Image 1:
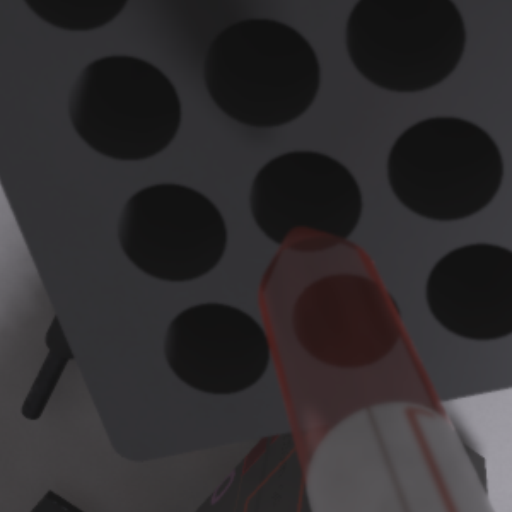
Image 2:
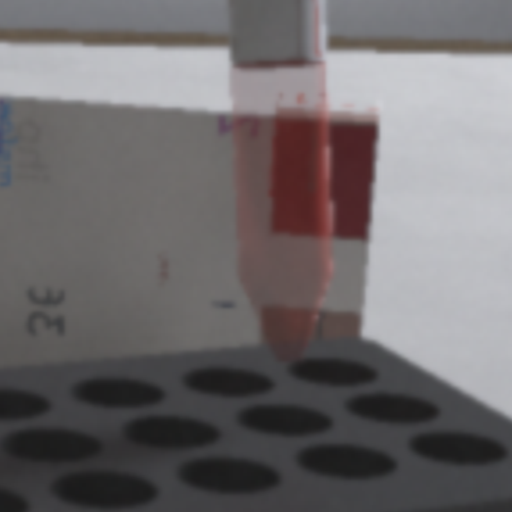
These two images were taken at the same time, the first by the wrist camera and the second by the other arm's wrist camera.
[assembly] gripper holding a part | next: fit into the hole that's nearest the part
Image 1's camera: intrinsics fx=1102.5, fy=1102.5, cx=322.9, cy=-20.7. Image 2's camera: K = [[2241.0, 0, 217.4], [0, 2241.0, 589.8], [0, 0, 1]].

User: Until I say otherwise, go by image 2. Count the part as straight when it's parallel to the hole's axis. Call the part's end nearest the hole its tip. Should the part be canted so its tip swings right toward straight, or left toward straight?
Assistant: Left

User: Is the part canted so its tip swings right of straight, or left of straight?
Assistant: Right

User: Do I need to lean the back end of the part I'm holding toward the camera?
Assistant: Yes.

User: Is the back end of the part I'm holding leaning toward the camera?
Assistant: No.
